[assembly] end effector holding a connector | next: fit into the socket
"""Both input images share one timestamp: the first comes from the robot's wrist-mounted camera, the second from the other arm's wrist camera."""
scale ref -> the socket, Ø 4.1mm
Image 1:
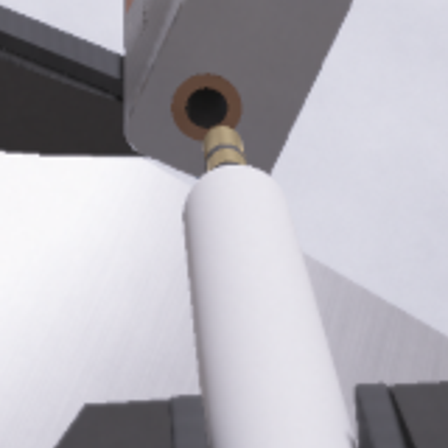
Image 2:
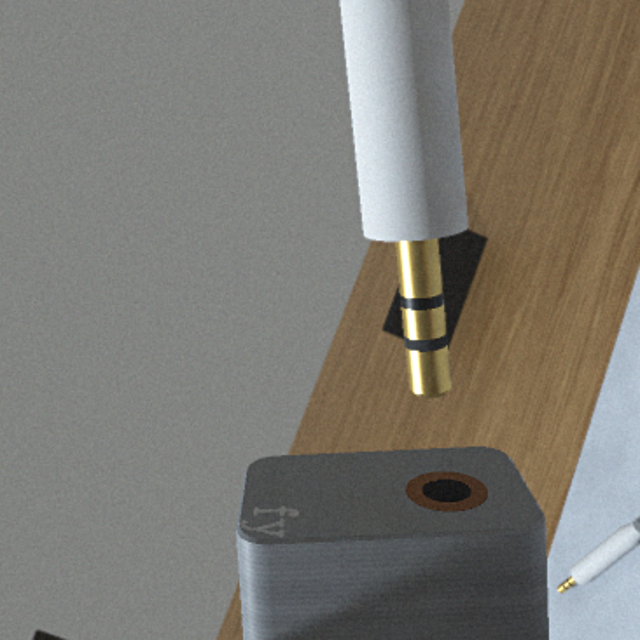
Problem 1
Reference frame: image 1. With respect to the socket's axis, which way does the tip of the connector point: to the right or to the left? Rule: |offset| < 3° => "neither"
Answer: neither
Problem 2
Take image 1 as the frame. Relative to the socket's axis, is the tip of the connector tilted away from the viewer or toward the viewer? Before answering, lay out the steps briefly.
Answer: Tip at [222, 143]
30 mm back along its center line: [258, 334]
If it were straight, that would be at [258, 359]
The difference has a component of 24.8 px toward the viewer
At about 14.41 px/mm, that's 24.8 / 14.41 = 1.7 mm
Its back end leans asin(1.7 / 30) = 3° that way, so its tip points away from the viewer
Answer: away
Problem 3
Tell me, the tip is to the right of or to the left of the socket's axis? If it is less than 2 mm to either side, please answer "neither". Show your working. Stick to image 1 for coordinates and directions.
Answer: Tip at [222, 143], socket at [206, 107]
Gap along the axis ≈ 8.5 mm
Pushed straight in, it lands at [214, 101]
Its miss has a component of 9.2 px to the right
Scale that way ≈ 10.36 px/mm
Offset = 9.2 / 10.36 = 0.9 mm
Answer: neither
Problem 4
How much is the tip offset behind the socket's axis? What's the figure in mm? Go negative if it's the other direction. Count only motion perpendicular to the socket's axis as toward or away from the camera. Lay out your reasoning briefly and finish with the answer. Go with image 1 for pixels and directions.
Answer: Image 1: tip at [222, 143], socket at [206, 107]
Image 2: tip at [430, 392], socket at [446, 490]
Let g be the gap along the axis, d the offset away from image 1's camera, and s the offset to the right in image 1
s ≈ 0.9 mm
In image 1 it looks 3.1 mm out along the axis: 0.43 g + 0.9 d - 0.01 s = 3.1
In image 2 it looks 7.7 mm out along the axis: 0.89 g + 0.31 d + 0.34 s = 7.7
Solving: g = 8.5 mm, d = -0.6 mm
Answer: -0.6
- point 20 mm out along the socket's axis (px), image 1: [223, 219]
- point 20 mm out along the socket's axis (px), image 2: [437, 258]
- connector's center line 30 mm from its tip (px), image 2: [396, 34]
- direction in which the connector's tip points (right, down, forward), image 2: [0.11, 0.99, 0.11]
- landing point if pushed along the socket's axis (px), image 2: [434, 488]
